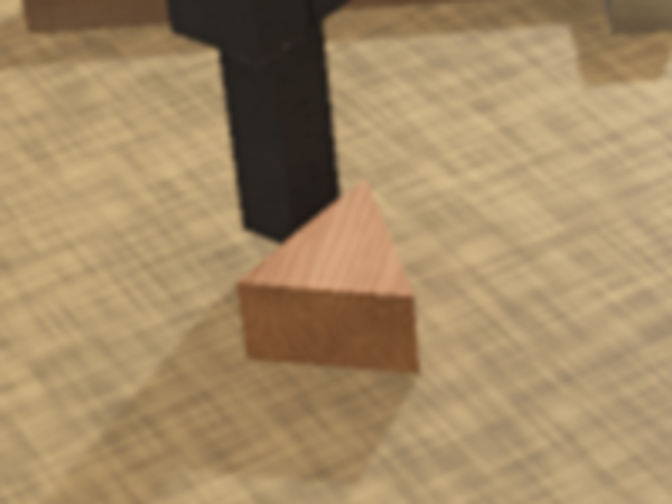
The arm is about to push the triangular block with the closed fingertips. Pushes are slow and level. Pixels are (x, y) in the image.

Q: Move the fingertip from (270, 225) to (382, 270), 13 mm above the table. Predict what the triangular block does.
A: It slides, and turns clockwise by about 25° (seen from above).
